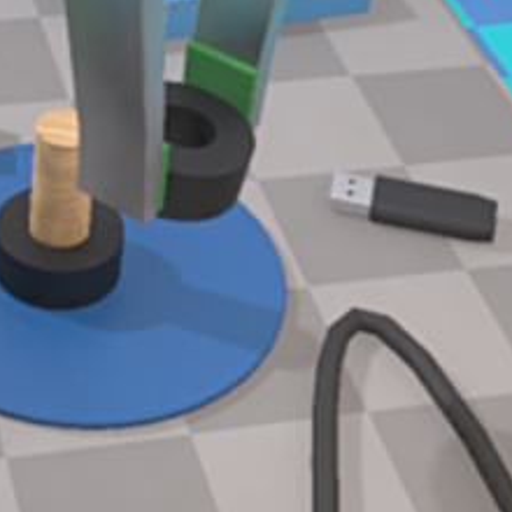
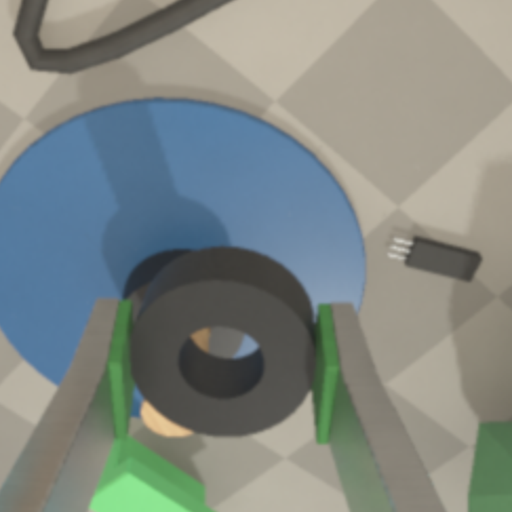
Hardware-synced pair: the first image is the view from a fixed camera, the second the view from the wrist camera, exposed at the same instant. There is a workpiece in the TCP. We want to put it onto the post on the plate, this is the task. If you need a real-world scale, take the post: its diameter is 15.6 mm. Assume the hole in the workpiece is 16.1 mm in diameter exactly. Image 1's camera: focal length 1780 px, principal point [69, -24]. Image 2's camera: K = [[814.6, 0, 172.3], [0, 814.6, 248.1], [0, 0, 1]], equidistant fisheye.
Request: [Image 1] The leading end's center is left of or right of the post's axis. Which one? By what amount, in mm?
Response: 26.0 mm right

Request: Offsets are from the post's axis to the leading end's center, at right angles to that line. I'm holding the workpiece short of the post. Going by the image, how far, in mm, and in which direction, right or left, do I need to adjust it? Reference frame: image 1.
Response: 26.0 mm, left

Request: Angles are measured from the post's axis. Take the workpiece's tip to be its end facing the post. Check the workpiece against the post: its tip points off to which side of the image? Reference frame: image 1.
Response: Left

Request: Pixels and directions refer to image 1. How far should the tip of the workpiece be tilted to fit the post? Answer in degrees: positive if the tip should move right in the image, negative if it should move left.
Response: +8°

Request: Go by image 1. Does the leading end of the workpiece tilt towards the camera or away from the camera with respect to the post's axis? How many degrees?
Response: 0°

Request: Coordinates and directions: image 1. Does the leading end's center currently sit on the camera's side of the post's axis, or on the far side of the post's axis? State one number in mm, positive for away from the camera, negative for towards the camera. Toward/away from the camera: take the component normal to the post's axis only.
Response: -31.4

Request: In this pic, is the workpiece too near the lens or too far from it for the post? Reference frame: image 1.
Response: Too near

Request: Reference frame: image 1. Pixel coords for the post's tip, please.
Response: [66, 127]

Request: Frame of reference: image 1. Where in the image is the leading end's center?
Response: [168, 173]

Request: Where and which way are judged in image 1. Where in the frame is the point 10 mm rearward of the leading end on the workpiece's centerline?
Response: [178, 140]

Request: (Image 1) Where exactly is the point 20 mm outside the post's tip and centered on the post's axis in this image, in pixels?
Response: [70, 63]

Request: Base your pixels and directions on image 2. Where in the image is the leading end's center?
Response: [227, 324]

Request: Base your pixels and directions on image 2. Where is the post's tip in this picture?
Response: [173, 414]

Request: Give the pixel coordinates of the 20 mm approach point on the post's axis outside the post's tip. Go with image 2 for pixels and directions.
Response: [167, 476]

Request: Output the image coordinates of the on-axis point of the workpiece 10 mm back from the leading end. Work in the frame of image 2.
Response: [223, 351]

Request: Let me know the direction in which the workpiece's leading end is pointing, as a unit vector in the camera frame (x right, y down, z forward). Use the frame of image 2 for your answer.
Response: [0.14, -0.44, 0.89]

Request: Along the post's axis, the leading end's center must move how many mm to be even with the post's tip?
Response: 13.4 mm

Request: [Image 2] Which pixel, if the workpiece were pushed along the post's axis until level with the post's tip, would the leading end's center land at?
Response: [228, 285]

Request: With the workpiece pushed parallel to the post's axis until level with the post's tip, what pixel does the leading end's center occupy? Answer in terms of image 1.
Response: [163, 216]

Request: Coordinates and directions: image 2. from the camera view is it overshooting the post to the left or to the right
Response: to the right

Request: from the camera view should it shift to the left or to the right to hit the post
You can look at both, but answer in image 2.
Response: to the left
